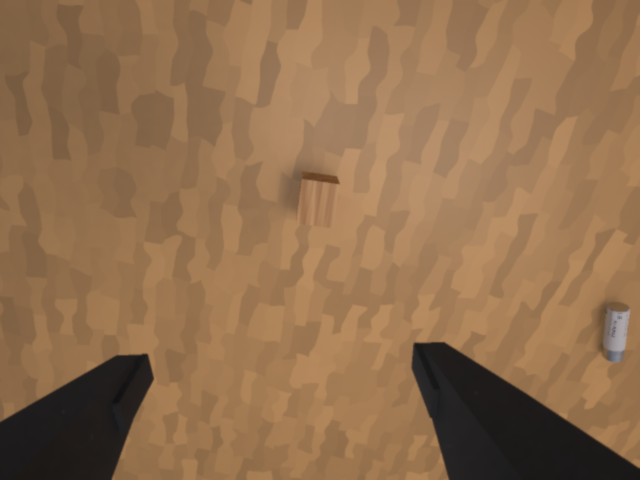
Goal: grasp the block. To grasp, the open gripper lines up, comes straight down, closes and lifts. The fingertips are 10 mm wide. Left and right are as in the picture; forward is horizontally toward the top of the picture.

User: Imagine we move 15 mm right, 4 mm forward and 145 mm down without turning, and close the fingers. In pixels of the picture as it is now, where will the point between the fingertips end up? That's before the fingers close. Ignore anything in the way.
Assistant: (317, 206)

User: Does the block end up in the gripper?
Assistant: Yes.

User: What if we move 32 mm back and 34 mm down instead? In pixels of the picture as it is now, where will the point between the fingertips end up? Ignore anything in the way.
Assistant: (290, 365)

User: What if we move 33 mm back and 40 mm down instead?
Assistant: (290, 359)

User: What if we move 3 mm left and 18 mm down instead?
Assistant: (277, 324)

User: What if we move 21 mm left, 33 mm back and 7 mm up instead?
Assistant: (221, 458)

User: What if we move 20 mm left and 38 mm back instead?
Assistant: (228, 449)

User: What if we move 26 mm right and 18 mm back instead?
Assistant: (363, 402)

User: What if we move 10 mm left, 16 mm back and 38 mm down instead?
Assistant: (265, 329)
